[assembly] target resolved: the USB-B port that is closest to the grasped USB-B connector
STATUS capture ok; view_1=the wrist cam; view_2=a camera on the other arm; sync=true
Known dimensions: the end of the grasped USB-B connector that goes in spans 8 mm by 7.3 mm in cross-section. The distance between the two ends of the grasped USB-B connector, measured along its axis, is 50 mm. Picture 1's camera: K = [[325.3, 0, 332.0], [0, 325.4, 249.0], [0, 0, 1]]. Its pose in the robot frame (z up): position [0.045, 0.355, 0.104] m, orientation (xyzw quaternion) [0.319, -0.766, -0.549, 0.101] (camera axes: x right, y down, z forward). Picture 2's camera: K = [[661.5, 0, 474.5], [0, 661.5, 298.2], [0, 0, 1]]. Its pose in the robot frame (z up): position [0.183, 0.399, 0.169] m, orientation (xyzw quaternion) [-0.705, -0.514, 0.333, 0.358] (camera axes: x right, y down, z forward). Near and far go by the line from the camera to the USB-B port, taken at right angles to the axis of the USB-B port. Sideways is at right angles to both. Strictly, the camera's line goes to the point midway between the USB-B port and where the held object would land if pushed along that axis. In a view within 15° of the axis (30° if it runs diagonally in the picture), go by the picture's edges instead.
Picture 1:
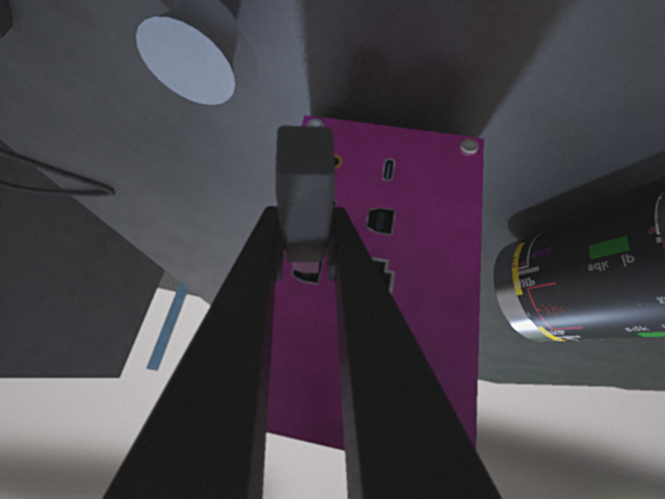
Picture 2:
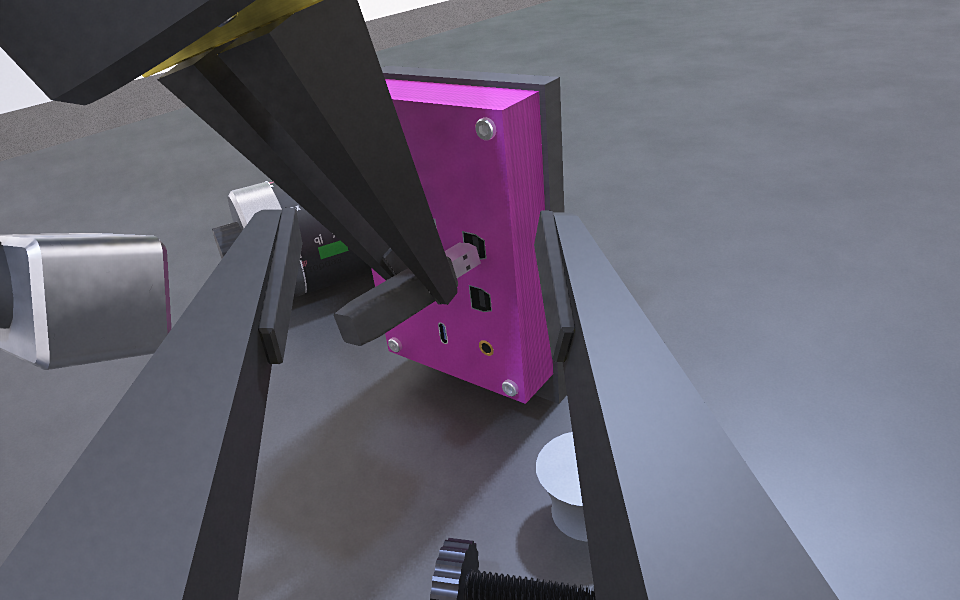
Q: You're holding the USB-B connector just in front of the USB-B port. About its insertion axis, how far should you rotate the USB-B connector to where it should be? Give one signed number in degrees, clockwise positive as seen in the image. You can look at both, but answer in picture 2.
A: +13.0°
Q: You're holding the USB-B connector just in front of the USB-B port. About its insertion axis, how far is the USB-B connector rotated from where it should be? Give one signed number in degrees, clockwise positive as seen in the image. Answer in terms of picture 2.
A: -13.0°
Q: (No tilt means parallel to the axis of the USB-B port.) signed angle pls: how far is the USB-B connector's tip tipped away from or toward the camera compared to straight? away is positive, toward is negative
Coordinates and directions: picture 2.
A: -4.8°
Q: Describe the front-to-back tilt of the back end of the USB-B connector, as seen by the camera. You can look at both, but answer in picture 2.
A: Leaning away from the camera
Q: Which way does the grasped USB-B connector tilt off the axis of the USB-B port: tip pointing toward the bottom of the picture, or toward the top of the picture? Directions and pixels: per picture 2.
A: Down
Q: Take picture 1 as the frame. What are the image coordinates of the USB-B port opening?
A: (307, 267)
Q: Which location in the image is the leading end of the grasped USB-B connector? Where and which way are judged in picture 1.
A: (305, 260)
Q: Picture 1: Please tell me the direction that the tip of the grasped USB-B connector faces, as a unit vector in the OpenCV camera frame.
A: [-0.08, 0.37, 0.93]
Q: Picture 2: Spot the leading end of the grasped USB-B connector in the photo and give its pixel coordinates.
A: (470, 254)
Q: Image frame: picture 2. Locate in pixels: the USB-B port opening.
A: (474, 246)
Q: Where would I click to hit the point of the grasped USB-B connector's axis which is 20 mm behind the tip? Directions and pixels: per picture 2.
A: (425, 281)
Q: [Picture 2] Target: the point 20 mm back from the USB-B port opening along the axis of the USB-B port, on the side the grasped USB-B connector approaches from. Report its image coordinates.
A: (435, 275)
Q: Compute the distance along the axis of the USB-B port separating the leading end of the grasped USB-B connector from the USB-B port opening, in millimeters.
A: 3
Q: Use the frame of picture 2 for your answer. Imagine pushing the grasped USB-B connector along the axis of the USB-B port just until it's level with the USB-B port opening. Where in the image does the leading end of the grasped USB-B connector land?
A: (476, 250)
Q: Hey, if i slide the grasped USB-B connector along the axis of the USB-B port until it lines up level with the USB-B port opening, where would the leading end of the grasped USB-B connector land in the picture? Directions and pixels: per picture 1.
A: (306, 263)
